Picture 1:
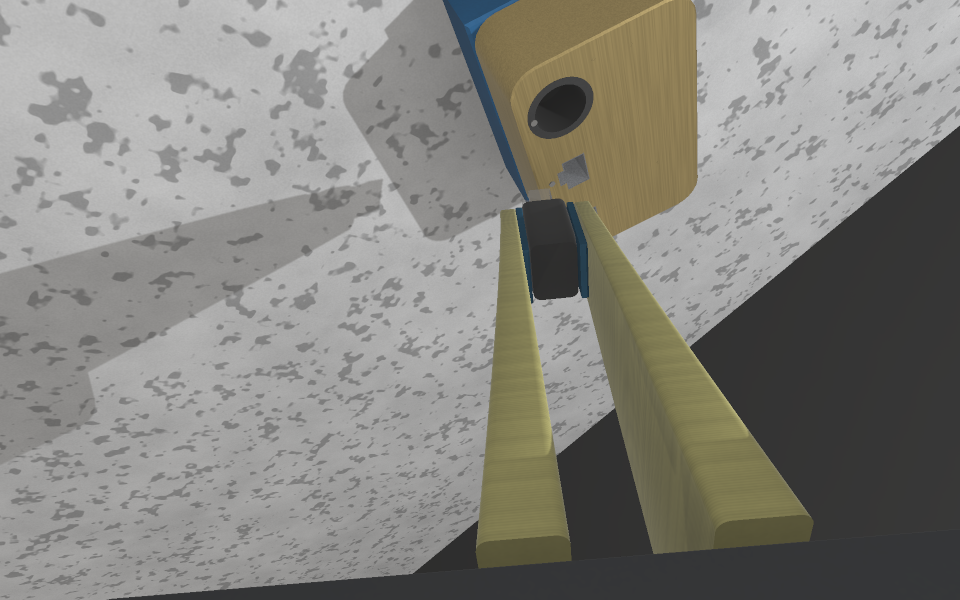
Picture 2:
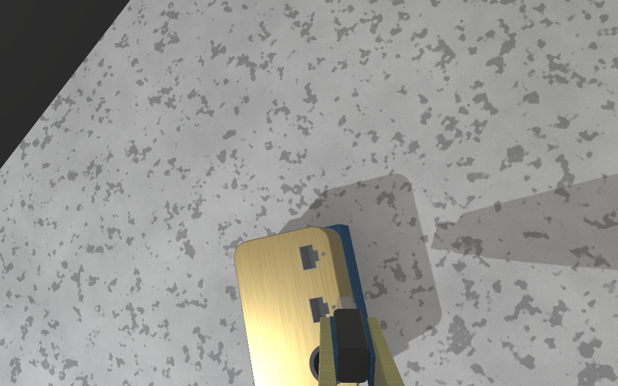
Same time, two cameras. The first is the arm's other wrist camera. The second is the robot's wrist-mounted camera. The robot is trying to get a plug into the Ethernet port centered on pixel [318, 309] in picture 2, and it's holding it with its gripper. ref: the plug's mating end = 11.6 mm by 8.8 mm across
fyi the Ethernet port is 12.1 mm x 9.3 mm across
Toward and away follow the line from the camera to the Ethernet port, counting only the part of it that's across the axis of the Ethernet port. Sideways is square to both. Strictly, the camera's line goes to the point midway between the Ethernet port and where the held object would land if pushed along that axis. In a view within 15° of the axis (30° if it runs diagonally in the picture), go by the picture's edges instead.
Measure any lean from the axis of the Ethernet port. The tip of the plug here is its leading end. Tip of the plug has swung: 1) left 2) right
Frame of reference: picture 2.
1
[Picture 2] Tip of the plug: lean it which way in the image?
Right
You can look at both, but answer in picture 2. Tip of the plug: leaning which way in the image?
Left
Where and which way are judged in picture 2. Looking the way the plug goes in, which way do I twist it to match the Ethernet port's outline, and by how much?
Counterclockwise, 15.2°
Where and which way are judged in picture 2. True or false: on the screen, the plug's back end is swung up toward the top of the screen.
False
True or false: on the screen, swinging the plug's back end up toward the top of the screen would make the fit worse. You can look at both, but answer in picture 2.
False
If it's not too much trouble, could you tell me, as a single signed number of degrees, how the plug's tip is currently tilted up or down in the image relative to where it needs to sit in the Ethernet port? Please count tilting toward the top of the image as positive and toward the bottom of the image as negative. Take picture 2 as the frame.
+23.4°
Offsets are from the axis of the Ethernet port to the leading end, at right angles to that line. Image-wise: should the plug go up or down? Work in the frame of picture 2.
Down
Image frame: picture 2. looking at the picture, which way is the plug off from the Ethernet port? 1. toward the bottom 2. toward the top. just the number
2
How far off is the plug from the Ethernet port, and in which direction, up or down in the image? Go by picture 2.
3.1 mm up
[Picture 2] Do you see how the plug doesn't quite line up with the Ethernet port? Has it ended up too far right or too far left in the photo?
It's ended up too far right.
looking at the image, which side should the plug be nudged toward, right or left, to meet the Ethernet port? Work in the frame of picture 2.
left
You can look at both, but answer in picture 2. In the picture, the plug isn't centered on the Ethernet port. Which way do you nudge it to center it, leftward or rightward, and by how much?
Leftward, 15.2 mm
